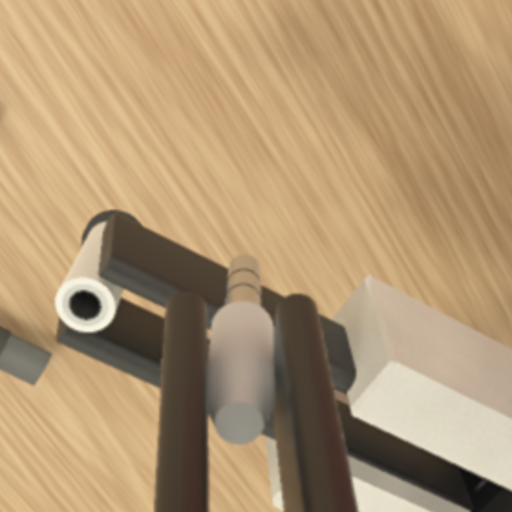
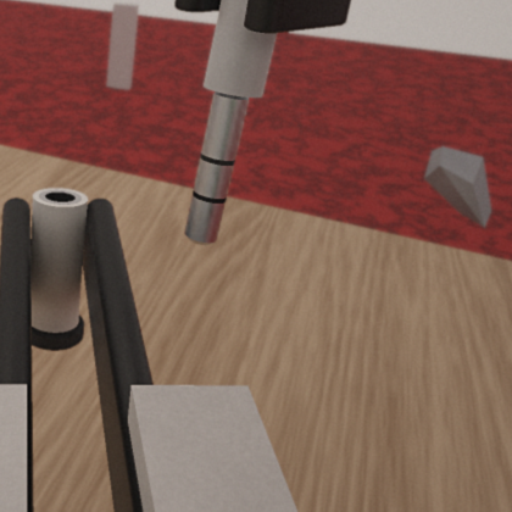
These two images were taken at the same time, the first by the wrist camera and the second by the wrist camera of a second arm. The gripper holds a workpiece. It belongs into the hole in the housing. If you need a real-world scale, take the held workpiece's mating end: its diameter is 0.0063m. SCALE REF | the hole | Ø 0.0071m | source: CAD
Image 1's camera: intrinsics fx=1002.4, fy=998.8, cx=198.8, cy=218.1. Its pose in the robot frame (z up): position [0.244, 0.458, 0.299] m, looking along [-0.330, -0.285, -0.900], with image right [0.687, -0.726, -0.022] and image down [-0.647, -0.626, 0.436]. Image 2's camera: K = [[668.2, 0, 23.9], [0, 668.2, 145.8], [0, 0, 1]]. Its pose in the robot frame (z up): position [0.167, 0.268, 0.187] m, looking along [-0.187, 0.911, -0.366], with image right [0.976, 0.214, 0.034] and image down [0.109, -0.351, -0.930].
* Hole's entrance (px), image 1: (85, 305)
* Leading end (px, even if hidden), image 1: (244, 267)
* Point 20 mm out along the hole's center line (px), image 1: (62, 353)
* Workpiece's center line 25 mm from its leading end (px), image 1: (242, 317)
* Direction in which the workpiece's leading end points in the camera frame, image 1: [0.06, -0.31, 0.95]
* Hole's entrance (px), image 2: (60, 197)
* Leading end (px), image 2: (199, 240)
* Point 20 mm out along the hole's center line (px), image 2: (65, 111)
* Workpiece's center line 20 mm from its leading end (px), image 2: (221, 142)
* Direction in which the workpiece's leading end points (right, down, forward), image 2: [-0.13, 0.95, 0.27]
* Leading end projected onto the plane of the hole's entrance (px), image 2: (199, 242)
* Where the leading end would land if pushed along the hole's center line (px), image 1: (244, 266)
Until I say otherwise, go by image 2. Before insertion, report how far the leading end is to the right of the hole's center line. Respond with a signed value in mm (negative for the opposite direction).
30
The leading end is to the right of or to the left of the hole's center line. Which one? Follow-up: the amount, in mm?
30 mm right
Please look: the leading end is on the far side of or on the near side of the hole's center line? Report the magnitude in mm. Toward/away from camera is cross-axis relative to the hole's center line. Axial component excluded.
18 mm to the near side
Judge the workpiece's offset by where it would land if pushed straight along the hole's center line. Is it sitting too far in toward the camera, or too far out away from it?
Too far in toward the camera
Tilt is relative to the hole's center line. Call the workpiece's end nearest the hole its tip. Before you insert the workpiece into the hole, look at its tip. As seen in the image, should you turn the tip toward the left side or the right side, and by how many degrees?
The right side, 5 degrees
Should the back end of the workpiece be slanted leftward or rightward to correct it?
It should be slanted leftward.
